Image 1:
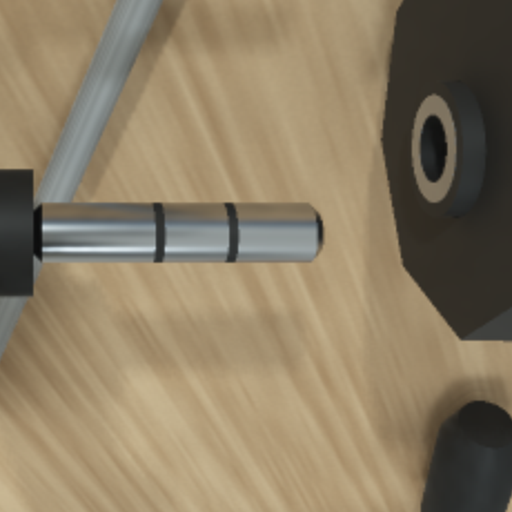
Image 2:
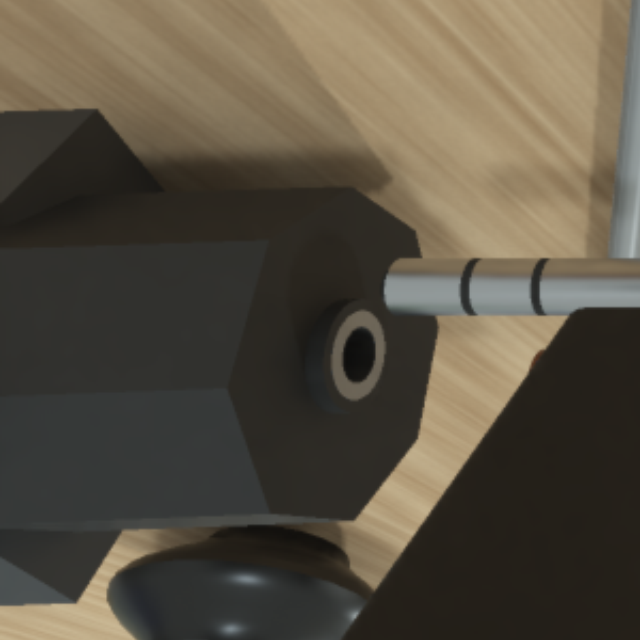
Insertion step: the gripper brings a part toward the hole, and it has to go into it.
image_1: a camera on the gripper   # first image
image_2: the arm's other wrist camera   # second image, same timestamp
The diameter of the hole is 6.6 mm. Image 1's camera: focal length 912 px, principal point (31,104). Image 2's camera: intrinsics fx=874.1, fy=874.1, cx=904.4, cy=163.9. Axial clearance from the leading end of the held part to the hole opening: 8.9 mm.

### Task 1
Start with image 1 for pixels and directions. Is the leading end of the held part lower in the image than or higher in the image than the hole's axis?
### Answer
lower
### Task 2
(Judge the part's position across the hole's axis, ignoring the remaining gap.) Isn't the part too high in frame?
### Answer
No
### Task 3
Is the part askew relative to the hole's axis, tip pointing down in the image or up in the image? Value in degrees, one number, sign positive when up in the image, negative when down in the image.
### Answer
1
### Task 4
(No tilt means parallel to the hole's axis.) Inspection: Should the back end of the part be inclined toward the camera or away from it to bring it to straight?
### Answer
The back end should be inclined 2° away from the camera.
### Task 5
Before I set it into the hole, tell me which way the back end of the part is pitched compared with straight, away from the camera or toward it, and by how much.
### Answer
Toward the camera by 2°
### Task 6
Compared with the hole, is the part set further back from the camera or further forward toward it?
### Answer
Further back
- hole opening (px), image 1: (433,148)
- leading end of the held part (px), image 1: (317,232)
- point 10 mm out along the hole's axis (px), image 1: (328,147)
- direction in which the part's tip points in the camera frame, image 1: [1.00, 0.00, 0.00]
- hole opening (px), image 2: (359,354)
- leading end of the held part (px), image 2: (392,286)
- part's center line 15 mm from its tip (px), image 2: (528,286)
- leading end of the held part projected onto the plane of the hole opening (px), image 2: (311,289)
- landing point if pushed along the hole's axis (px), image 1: (402,233)
